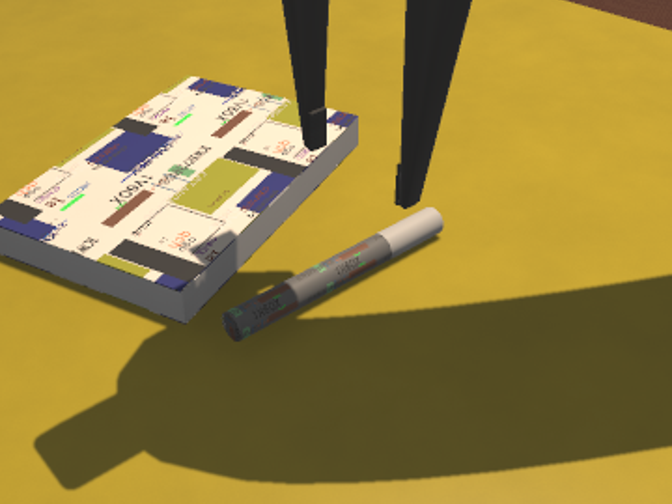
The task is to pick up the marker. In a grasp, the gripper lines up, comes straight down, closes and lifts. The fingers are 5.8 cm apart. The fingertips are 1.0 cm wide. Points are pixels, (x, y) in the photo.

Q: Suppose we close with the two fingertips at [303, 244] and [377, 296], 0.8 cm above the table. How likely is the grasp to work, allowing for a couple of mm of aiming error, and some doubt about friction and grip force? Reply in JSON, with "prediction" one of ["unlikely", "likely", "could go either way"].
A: {"prediction": "likely"}
